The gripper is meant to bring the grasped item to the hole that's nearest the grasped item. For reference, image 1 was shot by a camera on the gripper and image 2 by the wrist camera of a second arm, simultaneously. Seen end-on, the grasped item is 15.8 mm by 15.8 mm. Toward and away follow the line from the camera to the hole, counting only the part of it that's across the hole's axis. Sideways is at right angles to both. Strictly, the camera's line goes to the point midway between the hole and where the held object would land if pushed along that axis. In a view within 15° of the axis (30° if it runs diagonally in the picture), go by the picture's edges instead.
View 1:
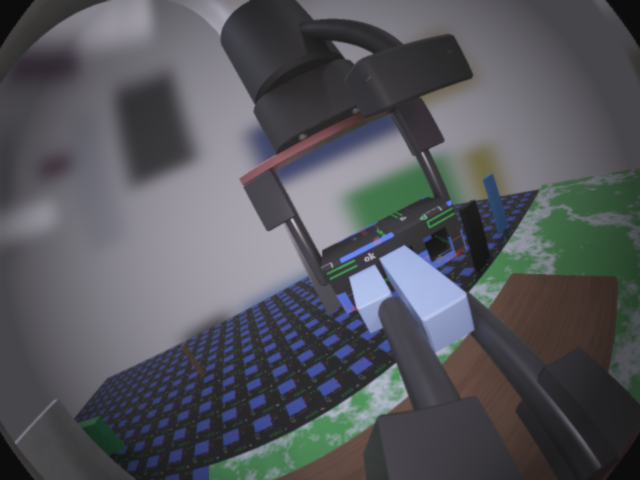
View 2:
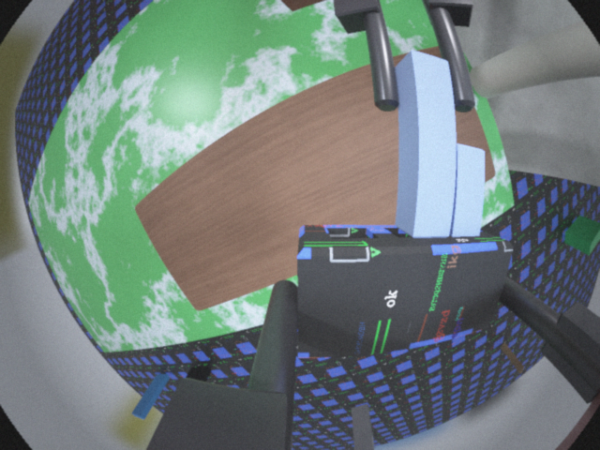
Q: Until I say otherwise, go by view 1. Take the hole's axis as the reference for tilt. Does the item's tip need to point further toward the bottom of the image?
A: No

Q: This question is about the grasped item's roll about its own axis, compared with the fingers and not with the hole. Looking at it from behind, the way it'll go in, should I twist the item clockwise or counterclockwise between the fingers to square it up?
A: clockwise

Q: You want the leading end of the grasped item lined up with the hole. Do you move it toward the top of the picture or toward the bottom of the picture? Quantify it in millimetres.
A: 0 mm

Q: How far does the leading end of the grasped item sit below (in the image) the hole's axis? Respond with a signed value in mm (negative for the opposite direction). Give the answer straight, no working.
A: 0

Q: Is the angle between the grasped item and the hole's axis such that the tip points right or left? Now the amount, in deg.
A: right, 1.3°

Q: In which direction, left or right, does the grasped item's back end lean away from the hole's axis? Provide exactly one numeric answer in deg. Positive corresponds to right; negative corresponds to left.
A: -1.3

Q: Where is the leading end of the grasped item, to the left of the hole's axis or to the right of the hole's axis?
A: left

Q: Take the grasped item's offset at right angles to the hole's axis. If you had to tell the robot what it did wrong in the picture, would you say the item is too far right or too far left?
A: I'd say it's too far left.

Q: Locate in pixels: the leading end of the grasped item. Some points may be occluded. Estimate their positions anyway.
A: (397, 263)

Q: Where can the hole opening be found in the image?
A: (404, 263)

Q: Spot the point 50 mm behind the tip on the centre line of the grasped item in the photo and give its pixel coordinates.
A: (432, 303)

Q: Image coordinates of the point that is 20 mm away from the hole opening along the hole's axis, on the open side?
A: (416, 277)

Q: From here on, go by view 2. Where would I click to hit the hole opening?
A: (409, 232)

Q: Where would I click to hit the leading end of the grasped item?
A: (421, 232)

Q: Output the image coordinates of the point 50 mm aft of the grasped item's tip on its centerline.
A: (424, 99)

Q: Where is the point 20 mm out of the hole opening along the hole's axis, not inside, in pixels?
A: (412, 179)

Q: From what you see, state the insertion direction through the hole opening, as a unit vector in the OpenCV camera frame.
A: [0.00, 0.98, 0.20]

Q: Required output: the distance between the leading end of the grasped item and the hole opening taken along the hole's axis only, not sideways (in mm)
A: 0 mm

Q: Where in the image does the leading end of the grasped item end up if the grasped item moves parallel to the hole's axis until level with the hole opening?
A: (420, 233)

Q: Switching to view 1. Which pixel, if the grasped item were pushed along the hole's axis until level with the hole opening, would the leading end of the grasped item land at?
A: (396, 263)

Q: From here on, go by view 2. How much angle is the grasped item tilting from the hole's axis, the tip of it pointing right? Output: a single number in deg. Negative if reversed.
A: -1.3

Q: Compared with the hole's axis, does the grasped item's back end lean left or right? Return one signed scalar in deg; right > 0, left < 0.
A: 1.3

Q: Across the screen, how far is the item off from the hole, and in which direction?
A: 5 mm to the right

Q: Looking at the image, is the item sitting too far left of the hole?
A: No
